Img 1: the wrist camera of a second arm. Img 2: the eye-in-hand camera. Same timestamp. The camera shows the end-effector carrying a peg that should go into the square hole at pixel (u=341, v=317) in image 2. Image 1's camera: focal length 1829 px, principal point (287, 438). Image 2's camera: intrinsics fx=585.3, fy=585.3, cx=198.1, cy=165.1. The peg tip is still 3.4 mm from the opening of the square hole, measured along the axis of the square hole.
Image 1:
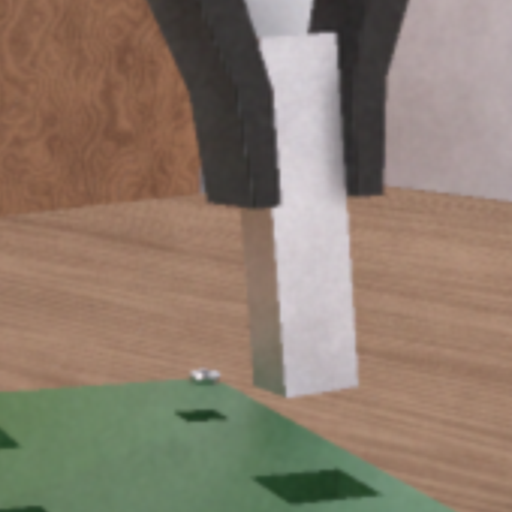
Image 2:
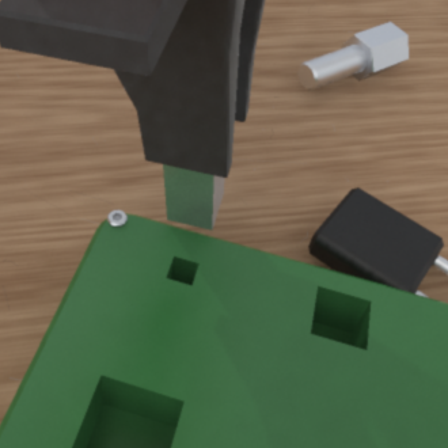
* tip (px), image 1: (305, 386)
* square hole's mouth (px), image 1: (315, 486)
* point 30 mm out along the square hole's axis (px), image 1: (322, 301)
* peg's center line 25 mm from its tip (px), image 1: (296, 254)
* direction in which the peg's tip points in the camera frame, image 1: [0.07, 0.97, 0.22]
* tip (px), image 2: (195, 206)
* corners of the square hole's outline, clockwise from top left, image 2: (317, 285), (371, 301), (367, 350), (310, 333)
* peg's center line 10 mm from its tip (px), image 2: (195, 188)
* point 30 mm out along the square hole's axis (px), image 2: (374, 261)
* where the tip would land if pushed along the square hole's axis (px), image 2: (194, 212)
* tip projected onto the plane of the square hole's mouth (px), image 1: (304, 403)

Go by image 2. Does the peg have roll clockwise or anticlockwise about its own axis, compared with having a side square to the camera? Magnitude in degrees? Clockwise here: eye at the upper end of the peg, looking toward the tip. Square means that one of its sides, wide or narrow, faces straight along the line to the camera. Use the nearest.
16° clockwise

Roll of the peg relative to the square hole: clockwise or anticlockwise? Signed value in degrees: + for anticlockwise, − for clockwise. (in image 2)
0

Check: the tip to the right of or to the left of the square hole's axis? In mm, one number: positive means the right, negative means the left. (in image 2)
-52.4

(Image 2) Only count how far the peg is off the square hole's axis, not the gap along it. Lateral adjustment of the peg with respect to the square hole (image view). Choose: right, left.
Right

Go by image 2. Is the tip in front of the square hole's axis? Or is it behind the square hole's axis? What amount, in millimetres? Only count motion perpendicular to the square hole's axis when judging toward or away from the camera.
18.5 mm behind

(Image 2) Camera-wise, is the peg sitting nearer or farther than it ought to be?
farther

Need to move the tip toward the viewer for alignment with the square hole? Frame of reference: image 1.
yes

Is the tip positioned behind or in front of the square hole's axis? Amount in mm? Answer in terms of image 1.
55.5 mm behind
